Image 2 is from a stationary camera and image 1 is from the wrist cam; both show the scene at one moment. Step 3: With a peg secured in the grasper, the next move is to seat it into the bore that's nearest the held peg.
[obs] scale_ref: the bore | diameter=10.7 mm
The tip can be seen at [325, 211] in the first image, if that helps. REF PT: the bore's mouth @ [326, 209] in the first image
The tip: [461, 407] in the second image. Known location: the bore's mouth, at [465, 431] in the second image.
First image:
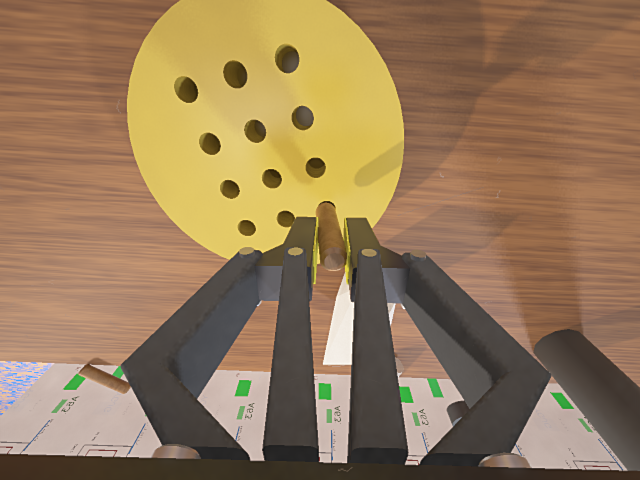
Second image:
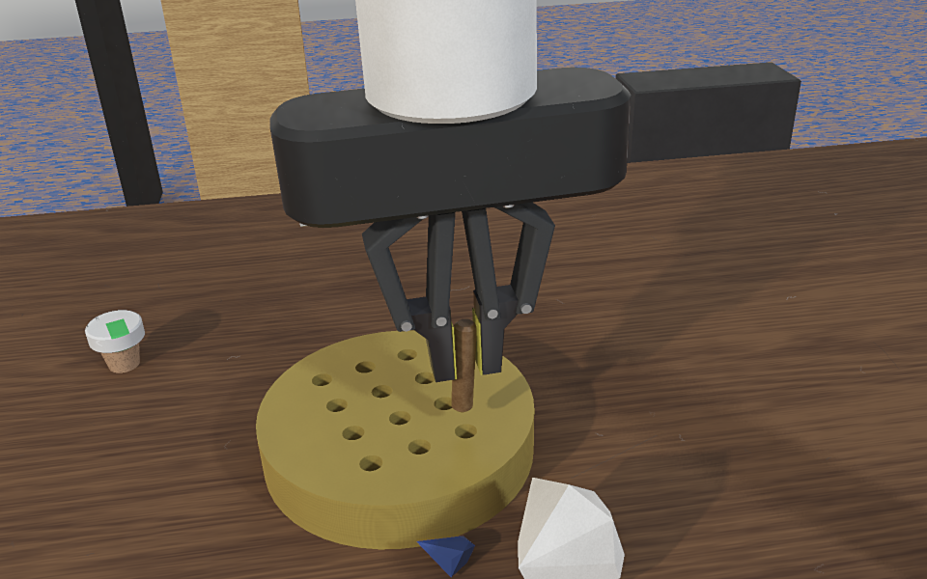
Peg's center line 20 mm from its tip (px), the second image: [463, 372]
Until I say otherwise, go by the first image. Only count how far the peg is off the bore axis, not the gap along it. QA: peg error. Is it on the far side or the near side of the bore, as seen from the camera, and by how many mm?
Near side, 3.9 mm
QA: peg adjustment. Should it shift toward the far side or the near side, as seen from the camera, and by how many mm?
Far side, 3.9 mm
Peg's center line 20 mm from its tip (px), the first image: [328, 228]
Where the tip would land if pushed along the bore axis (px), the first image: [325, 203]
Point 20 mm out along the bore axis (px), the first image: [326, 225]
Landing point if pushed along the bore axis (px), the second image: [462, 426]
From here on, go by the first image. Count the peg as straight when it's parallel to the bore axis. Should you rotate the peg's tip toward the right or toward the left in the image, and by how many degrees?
Toward the right, 4°
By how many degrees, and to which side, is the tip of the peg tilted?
4° to the left
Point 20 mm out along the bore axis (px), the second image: [464, 397]
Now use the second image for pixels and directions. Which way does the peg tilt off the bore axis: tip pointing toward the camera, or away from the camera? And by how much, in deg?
1 degree toward
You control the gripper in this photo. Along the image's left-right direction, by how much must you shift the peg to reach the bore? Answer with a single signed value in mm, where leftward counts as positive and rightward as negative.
-1.4 mm
